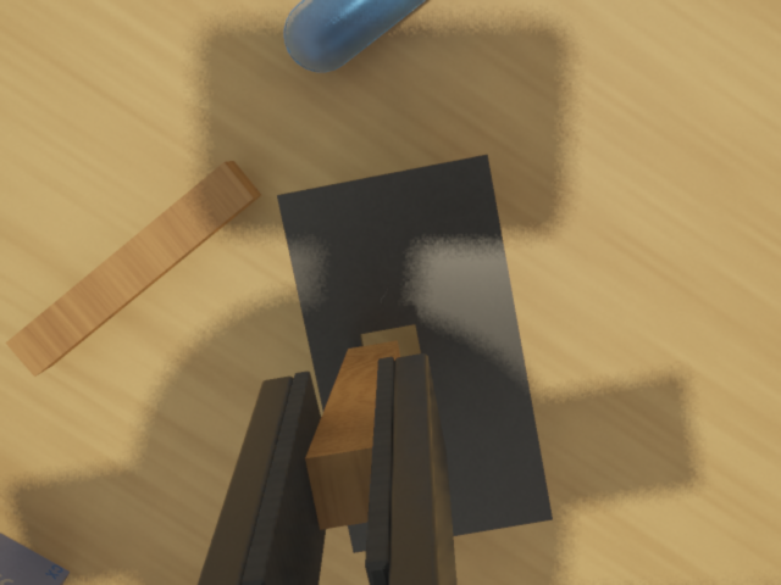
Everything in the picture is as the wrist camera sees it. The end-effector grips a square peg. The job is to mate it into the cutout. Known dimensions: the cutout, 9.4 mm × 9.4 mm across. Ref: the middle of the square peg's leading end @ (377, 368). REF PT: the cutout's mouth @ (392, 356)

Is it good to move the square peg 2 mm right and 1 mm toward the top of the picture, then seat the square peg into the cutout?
Yes. It's already straight, so go ahead.
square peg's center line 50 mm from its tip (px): (352, 477)
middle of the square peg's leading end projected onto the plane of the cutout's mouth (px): (378, 365)
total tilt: 0°
